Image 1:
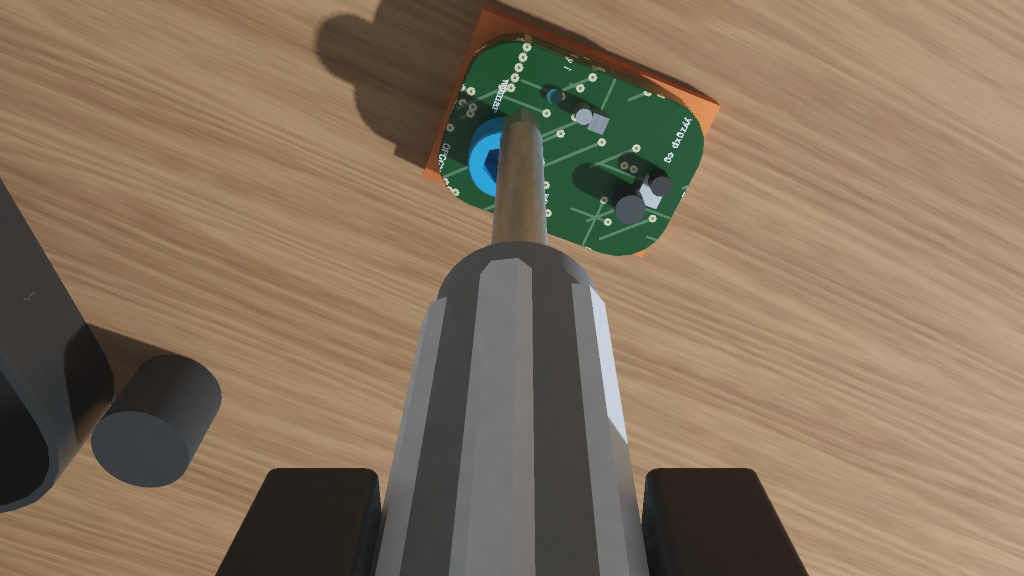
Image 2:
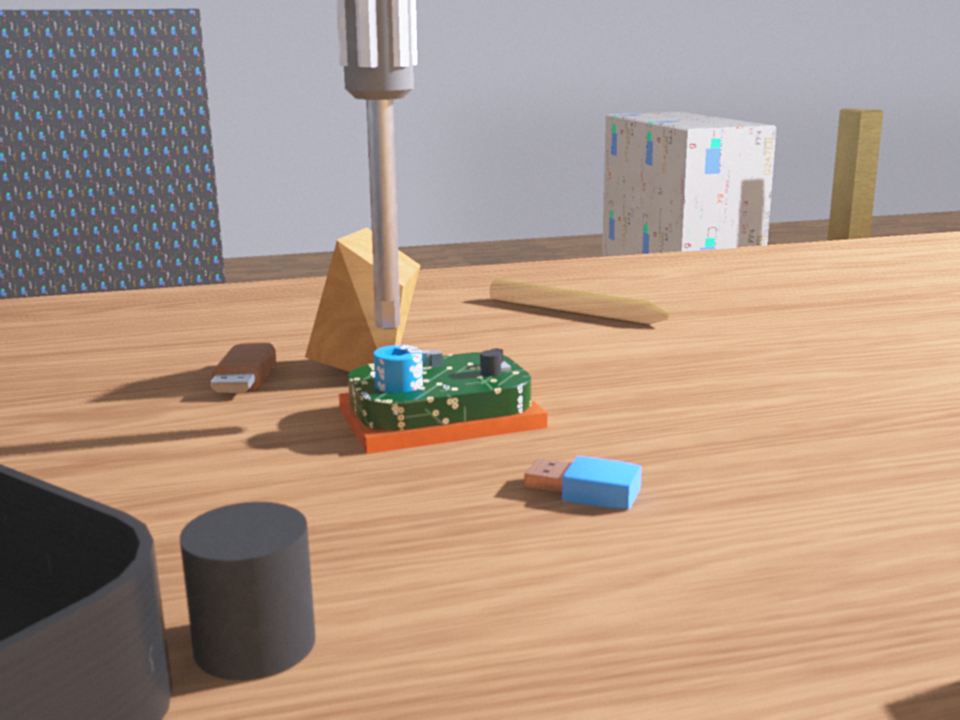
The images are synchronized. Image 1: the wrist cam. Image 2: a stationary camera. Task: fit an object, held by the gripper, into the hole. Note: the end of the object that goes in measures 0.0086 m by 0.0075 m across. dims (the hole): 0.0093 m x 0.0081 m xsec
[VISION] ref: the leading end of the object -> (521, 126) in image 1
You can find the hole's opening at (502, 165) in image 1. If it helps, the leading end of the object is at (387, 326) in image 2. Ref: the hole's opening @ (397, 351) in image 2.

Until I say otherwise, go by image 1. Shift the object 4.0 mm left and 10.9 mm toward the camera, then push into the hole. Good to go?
Not yet. That move goes the wrong way. Turn the object 21° clockwise, as seen from its tail end. Move the object 4.0 mm left and 10.9 mm away from the camera. Then slide it straight in.
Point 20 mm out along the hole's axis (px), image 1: (500, 198)
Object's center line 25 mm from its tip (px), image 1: (520, 168)
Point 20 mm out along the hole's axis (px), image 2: (394, 293)
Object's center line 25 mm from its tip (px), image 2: (385, 254)
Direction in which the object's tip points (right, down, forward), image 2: [0.00, 0.94, 0.33]
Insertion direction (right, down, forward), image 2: [0.01, 0.95, 0.31]
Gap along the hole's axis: 5.8 mm
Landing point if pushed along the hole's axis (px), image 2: (388, 342)
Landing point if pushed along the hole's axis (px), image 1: (521, 118)

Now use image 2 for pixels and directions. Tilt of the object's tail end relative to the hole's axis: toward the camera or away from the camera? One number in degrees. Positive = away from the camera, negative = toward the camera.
-1

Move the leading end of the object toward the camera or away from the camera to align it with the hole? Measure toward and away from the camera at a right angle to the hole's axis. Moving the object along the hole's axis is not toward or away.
Toward

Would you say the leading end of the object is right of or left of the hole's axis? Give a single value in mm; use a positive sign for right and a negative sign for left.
-2.8
